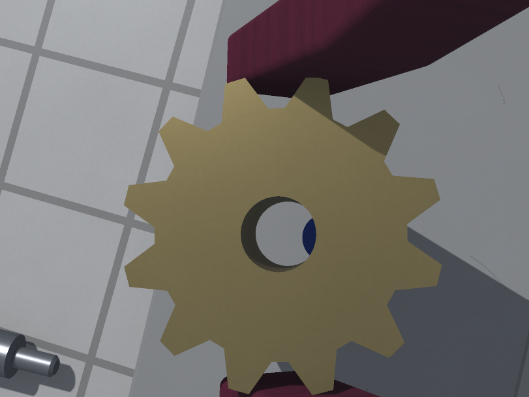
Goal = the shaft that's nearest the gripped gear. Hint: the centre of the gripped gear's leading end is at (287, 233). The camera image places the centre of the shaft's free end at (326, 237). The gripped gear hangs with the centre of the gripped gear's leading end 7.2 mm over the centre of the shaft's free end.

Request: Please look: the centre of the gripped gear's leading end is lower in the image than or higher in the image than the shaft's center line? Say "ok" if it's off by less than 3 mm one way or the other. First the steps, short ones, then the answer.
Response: Leading end at (287, 233), shaft at (326, 237)
Gap along the axis ≈ 7.2 mm
Pushed straight on, it lands at (290, 233)
Its miss has a component of 4.2 px toward the top of the picture
Scale that way ≈ 5.72 px/mm
Offset = 4.2 / 5.72 = 0.7 mm
Final answer: ok
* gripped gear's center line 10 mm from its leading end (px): (282, 233)
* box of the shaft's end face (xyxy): [306, 217, 346, 257]
